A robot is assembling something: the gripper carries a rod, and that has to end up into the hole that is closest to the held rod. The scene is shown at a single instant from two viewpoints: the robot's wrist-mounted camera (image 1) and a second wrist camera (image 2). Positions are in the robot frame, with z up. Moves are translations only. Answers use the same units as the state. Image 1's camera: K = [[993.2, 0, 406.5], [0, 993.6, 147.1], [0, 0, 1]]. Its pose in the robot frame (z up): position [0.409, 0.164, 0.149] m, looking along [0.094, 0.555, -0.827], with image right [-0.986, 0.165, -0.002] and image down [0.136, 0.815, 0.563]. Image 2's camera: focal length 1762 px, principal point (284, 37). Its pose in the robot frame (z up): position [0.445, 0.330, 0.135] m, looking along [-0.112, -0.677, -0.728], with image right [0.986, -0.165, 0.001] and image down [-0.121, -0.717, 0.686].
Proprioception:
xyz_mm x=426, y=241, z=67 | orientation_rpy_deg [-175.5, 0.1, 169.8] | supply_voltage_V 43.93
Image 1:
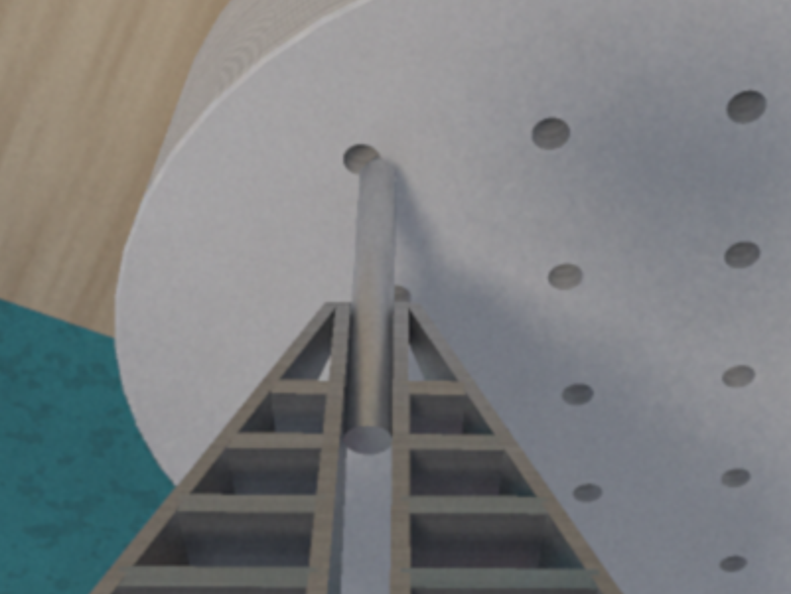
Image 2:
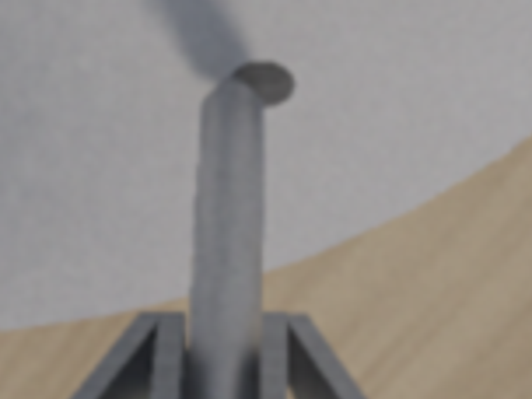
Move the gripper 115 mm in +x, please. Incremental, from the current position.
x=115, y=0, z=0

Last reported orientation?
[-175.5, 0.1, 169.8]
